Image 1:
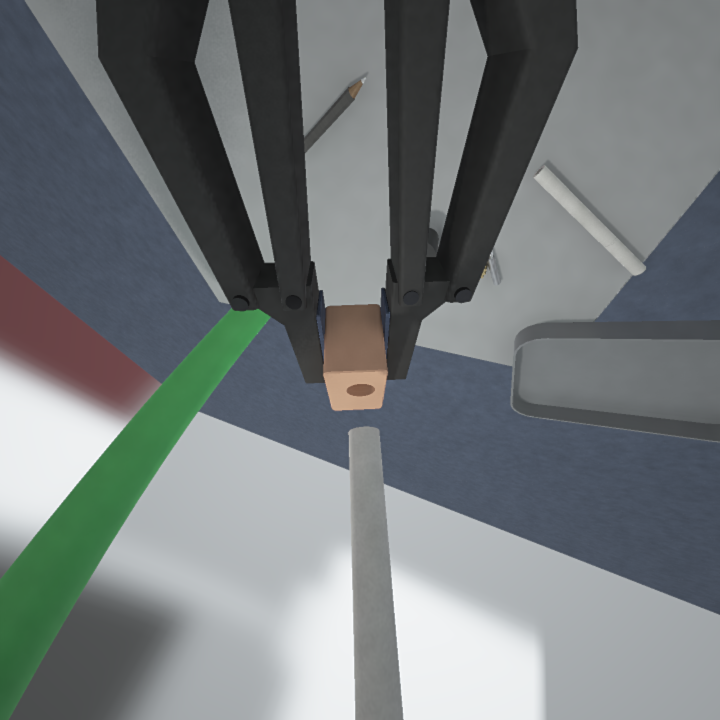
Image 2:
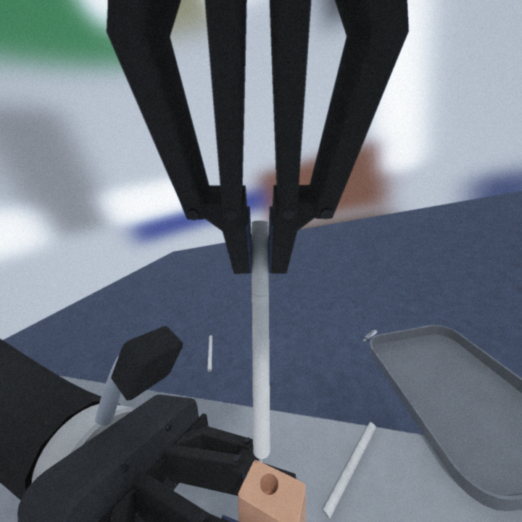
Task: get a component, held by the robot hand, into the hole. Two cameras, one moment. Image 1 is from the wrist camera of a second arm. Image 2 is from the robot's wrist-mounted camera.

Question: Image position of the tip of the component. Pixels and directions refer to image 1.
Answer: [364, 431]
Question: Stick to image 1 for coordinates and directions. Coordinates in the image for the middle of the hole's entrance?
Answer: [360, 390]
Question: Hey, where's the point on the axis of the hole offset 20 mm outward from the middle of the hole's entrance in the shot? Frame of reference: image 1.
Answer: [363, 448]
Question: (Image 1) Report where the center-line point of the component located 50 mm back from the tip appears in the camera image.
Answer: [376, 671]
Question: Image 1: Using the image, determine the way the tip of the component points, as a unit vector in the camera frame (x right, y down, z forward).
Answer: [-0.05, -0.85, 0.53]
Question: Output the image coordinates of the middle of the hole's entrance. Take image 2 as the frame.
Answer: [269, 483]
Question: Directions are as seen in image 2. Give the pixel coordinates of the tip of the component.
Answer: [261, 450]
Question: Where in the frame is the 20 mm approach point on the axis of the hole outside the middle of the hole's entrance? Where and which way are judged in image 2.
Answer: [268, 447]
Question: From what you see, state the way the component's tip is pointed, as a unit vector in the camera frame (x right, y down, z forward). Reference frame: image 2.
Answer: [0.01, 1.00, 0.00]
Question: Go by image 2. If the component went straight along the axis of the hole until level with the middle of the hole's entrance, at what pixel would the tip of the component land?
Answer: [261, 479]
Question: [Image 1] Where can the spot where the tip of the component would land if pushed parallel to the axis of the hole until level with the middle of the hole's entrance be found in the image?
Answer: [361, 384]
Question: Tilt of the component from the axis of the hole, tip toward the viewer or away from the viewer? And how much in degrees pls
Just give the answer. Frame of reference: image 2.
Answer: 0°
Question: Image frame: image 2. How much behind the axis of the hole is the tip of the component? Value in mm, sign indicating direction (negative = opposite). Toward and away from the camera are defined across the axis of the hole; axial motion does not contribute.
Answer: 2
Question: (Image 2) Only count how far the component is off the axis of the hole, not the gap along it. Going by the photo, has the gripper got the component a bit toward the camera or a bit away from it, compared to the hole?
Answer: A bit away from the camera, 2 mm.
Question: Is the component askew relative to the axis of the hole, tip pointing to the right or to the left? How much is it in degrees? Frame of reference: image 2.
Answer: 0°
